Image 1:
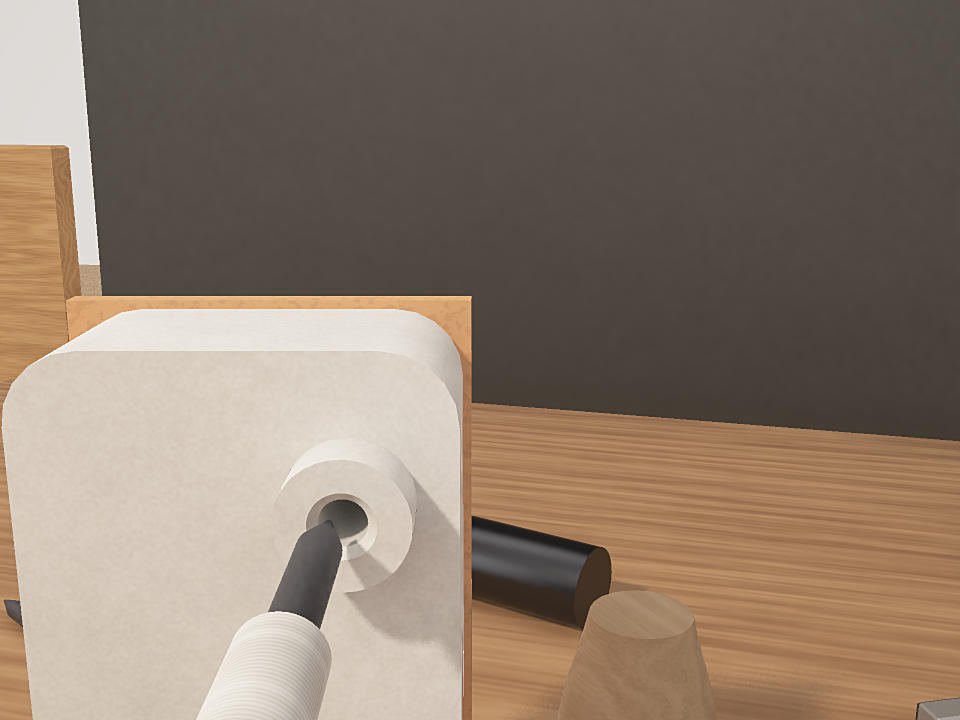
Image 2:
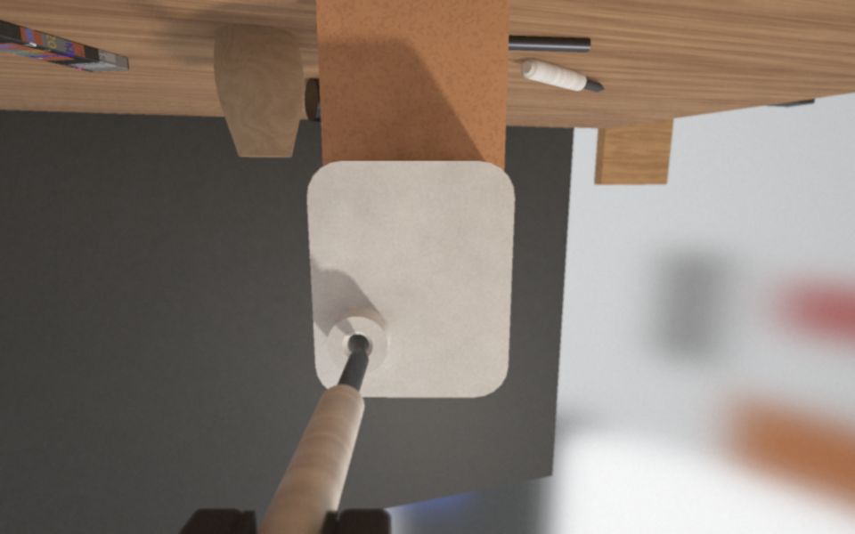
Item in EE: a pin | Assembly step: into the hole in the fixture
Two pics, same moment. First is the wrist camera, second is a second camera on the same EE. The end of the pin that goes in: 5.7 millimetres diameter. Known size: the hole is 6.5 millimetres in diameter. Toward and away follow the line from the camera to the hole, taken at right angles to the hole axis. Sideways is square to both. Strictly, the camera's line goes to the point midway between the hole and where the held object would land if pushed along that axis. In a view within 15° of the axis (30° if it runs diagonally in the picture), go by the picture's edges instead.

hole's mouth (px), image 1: x=341, y=527
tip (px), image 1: x=328, y=522
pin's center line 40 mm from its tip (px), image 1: x=268, y=692
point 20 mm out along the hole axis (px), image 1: x=318, y=598
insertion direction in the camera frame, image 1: [0.00, -0.23, 0.97]
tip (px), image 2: x=362, y=348
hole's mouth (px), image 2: x=357, y=346
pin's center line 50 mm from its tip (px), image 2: x=326, y=447
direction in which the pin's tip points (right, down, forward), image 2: [0.00, -0.20, 0.98]
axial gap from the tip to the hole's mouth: 0.1 mm
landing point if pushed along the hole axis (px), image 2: x=362, y=348
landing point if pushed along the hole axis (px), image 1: x=328, y=522
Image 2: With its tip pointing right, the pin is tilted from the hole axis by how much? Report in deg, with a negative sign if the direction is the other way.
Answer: 0
